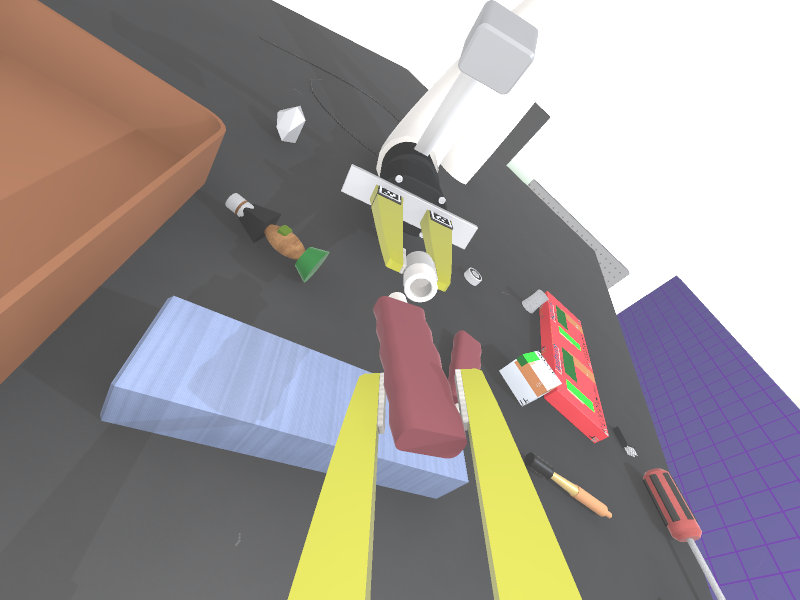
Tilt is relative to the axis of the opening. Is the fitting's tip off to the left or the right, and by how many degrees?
The left, 8°
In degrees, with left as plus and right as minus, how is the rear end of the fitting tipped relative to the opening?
-8°
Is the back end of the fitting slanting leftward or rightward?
It slants rightward.
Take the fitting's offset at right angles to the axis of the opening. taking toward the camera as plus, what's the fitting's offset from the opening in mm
-3 mm
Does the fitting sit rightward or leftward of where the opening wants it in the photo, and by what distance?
Leftward, 11 mm
